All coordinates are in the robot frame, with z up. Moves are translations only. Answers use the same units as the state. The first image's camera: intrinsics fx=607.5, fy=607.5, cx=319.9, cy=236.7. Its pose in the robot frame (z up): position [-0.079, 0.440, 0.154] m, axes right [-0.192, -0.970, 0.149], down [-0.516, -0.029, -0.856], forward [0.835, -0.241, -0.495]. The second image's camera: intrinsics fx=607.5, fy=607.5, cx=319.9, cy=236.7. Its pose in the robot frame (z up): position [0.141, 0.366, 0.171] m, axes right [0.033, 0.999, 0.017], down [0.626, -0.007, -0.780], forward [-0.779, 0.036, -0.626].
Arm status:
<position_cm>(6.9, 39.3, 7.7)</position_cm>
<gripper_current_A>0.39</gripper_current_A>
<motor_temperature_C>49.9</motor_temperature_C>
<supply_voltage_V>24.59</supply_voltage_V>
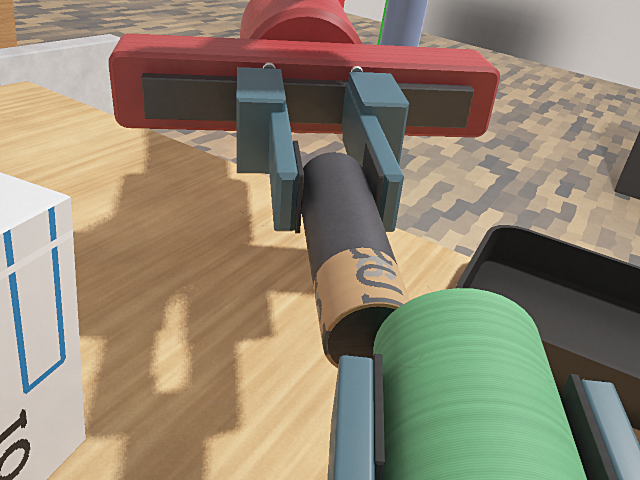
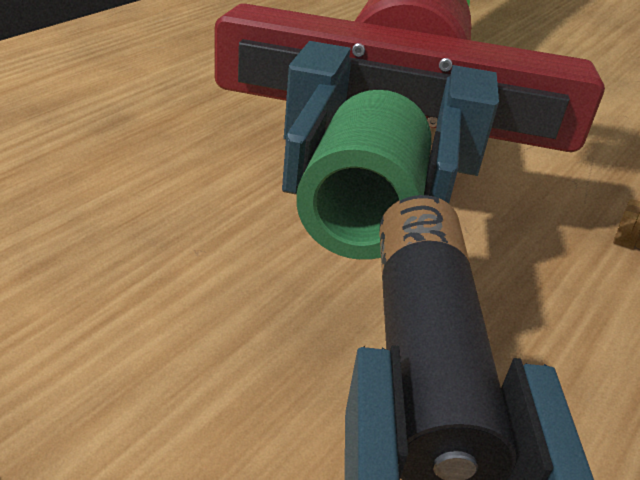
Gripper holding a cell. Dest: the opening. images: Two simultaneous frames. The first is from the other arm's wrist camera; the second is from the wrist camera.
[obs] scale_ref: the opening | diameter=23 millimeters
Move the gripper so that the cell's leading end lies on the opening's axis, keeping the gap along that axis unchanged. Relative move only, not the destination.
(-0.4, -1.6, 0.3)
